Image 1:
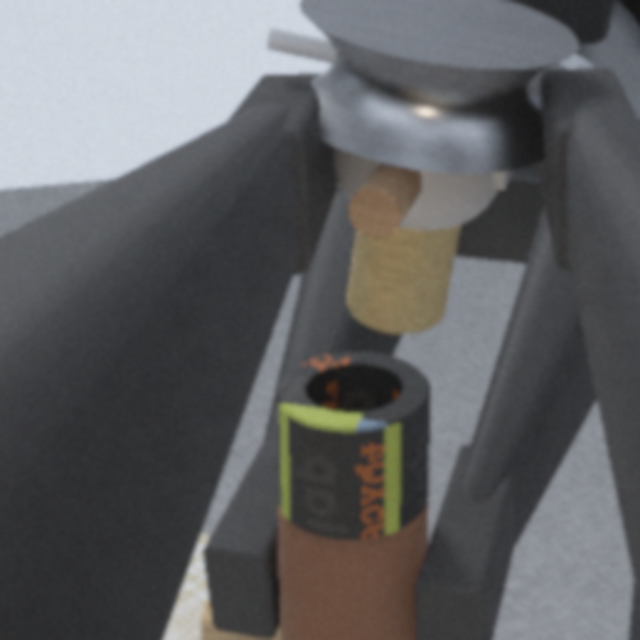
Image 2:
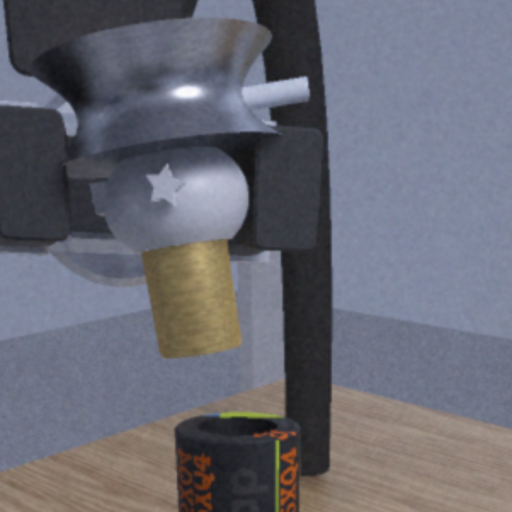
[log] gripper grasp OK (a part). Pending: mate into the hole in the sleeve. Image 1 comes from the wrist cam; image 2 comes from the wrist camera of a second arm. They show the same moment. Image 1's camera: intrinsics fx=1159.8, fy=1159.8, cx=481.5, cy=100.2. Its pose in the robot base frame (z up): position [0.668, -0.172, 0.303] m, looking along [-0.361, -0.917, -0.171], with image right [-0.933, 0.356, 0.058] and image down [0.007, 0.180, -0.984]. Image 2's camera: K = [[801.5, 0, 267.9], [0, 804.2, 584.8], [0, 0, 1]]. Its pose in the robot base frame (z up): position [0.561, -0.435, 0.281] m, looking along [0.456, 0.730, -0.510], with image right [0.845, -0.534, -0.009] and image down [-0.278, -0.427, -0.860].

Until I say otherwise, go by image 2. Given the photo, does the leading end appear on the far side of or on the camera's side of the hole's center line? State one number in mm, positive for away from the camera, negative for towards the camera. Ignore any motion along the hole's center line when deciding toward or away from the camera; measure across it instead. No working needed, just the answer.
-0.3
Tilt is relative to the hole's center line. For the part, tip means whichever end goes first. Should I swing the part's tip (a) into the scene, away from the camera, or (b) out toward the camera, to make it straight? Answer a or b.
a
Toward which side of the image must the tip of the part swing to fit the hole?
Left
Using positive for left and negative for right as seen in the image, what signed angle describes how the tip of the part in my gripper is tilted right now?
-8°
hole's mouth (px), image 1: (354, 387)
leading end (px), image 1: (395, 308)
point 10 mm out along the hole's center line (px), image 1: (354, 322)
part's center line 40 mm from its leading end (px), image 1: (438, 31)
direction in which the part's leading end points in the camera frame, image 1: [-0.16, 0.93, 0.33]
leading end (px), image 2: (201, 351)
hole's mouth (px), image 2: (237, 425)
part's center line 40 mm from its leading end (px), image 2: (153, 68)
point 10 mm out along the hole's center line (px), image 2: (236, 365)
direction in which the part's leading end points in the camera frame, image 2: [0.14, 0.92, 0.37]
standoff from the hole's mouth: 12.5 mm
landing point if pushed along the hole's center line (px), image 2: (204, 426)
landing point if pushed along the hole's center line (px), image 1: (394, 390)
